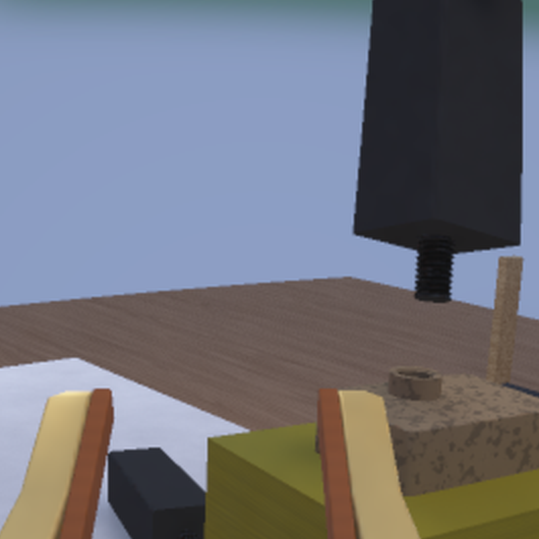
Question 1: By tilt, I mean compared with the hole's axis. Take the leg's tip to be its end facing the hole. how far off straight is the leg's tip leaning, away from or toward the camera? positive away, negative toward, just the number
-17.9°
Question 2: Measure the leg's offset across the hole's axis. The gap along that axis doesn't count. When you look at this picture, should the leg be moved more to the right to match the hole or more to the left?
left
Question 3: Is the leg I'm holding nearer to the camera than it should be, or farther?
It's nearer than it should be.
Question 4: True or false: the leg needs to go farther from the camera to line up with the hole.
True
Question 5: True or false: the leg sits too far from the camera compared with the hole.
False
